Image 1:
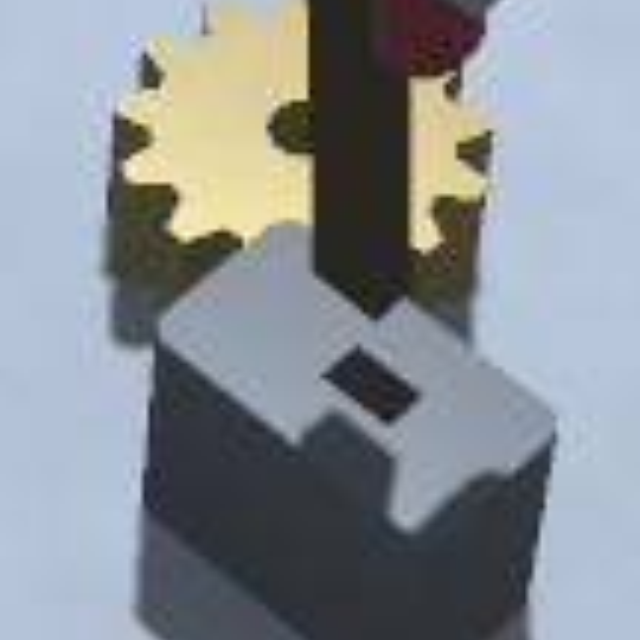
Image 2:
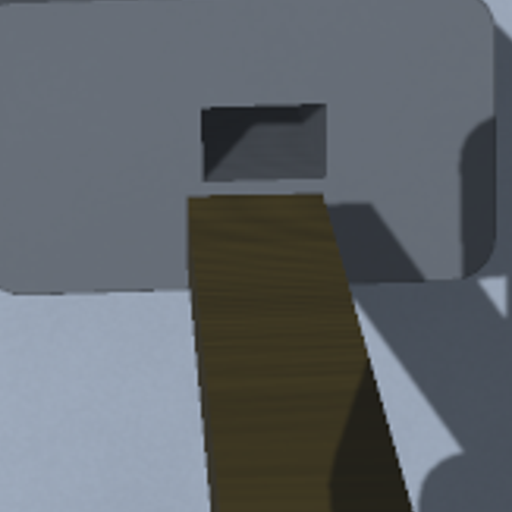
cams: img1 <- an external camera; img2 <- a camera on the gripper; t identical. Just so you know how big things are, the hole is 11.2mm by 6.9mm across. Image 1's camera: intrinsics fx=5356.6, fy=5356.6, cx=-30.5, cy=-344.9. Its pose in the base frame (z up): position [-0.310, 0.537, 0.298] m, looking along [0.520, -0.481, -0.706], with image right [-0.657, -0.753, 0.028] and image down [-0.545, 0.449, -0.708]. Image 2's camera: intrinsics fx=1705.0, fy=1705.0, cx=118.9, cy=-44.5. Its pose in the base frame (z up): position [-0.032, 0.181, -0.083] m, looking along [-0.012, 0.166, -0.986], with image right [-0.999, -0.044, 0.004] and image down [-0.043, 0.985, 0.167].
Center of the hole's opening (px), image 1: (372, 385)
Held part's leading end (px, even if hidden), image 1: (361, 284)
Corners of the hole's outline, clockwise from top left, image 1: (320, 375), (357, 344), (424, 396), (388, 427)
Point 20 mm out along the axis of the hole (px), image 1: (385, 284)
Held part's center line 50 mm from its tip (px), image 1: (360, 40)
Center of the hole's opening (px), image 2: (264, 143)
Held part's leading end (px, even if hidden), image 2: (254, 228)
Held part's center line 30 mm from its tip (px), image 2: (293, 443)
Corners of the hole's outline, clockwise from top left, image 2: (200, 107), (325, 103), (327, 178), (202, 182)
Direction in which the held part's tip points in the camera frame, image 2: [-0.01, -0.29, 0.96]
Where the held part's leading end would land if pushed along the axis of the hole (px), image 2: (236, 159)
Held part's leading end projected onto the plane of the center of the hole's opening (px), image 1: (349, 380)
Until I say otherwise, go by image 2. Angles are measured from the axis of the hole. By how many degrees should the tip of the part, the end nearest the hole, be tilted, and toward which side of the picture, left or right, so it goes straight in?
2° to the left
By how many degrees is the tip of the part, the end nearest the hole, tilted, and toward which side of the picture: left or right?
2° to the right
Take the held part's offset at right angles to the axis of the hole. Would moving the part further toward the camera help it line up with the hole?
Yes
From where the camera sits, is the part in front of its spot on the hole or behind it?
behind
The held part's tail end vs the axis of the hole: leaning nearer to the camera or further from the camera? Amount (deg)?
Further, 7 deg
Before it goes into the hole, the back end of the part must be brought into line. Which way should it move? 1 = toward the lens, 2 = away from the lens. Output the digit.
1
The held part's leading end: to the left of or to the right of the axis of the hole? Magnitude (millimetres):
Left, 2.8 mm
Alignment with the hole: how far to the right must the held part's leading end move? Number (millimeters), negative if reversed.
+2.8
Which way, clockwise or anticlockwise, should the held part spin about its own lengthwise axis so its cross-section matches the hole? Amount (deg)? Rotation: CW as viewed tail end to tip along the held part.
Anticlockwise, 1 deg
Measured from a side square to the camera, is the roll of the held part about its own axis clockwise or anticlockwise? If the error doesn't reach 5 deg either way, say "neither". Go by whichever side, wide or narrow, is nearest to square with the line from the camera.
Clockwise
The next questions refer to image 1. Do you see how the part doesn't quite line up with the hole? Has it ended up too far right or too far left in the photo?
It's ended up too far left.
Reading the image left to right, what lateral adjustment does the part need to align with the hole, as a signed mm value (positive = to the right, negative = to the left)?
+2.9 mm
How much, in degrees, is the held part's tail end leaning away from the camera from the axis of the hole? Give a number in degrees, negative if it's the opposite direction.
-6
